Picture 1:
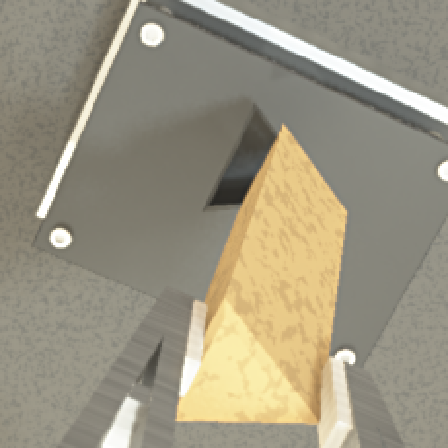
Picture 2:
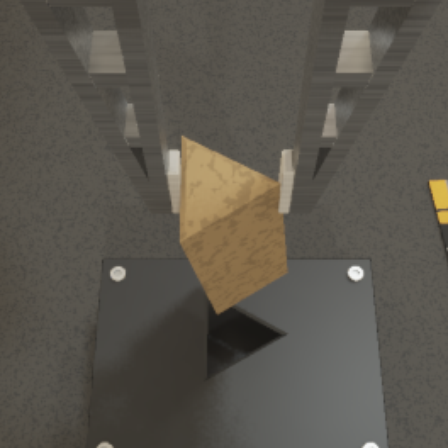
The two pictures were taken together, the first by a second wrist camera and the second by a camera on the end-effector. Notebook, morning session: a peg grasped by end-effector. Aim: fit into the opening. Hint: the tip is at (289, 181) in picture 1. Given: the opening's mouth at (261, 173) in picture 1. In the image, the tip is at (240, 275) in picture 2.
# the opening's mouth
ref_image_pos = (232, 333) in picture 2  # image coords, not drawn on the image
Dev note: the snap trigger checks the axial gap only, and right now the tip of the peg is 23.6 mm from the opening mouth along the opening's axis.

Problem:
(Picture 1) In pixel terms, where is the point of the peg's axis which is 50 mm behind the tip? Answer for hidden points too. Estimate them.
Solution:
(249, 325)
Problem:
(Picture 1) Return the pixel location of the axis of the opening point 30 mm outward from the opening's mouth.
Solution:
(259, 227)
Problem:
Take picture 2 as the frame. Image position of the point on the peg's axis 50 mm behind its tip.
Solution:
(221, 210)
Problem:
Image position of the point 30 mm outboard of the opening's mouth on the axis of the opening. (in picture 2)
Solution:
(232, 297)
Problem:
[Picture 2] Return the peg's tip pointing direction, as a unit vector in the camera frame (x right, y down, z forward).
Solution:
[0.10, 0.34, 0.94]
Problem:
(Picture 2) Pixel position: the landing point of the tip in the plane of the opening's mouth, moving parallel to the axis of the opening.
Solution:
(239, 305)
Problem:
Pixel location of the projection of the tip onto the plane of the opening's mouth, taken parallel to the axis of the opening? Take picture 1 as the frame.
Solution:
(287, 143)
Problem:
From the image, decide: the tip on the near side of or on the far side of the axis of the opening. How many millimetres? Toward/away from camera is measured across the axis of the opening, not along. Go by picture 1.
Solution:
Near side, 7.0 mm
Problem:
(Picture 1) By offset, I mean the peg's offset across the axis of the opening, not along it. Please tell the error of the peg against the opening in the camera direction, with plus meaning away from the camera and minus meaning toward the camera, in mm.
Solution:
-7.0 mm
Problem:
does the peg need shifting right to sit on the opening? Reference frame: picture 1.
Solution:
no
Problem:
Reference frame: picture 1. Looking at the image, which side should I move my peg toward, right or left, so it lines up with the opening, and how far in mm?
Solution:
Left, 6.0 mm
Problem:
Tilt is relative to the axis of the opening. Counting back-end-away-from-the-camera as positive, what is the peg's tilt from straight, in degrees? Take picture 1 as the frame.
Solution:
4 degrees
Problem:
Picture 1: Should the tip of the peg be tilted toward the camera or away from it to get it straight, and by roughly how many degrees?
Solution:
Away from the camera, 4°
